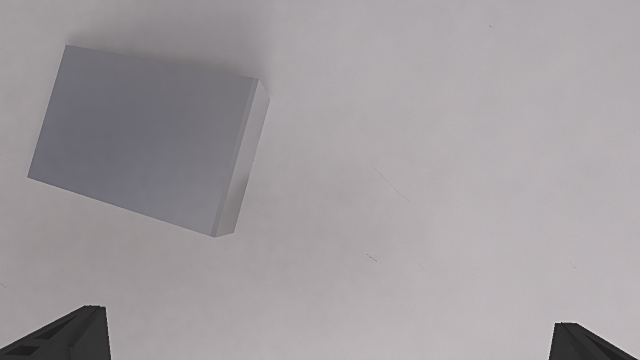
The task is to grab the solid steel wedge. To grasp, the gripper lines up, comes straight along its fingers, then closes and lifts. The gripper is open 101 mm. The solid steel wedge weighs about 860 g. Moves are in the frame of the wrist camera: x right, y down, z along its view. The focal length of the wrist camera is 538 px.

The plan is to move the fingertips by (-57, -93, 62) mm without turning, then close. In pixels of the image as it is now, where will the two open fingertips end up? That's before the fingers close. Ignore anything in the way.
(14, 16) and (304, 23)

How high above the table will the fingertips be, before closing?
48 mm

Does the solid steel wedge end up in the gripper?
No

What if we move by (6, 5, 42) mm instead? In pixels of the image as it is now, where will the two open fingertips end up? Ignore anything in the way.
(181, 315) and (508, 326)

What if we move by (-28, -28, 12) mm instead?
(19, 213) and (418, 226)

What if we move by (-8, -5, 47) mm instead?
(143, 279) and (460, 290)

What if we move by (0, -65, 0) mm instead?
(109, 57) and (548, 68)

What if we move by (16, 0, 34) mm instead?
(209, 303) and (555, 316)

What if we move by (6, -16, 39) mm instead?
(178, 248) and (512, 259)
